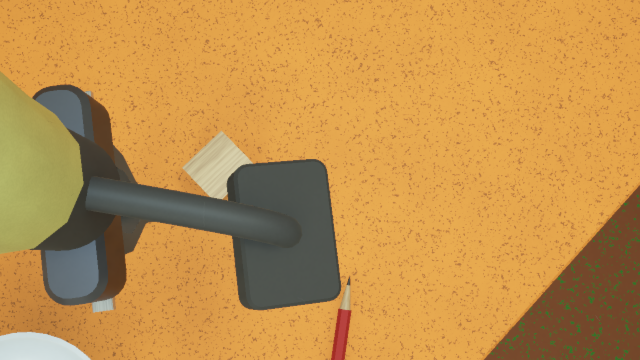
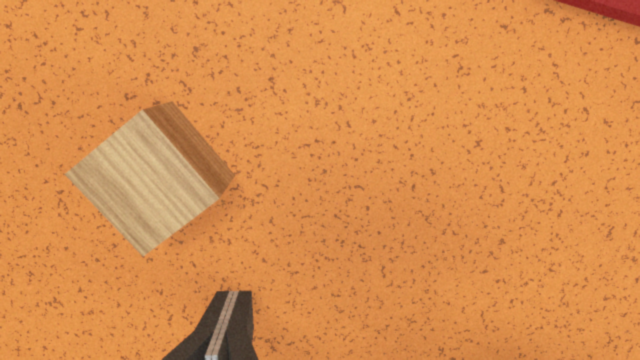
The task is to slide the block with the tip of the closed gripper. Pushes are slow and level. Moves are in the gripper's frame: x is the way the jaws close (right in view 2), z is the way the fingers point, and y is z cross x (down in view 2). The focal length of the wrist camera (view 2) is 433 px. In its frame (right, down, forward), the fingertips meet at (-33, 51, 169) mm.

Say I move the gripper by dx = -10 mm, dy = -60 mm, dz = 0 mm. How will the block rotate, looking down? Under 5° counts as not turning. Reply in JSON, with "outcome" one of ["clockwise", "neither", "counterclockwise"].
{"outcome": "counterclockwise"}

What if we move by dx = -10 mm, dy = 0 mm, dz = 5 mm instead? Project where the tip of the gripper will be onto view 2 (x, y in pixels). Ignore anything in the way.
(212, 303)
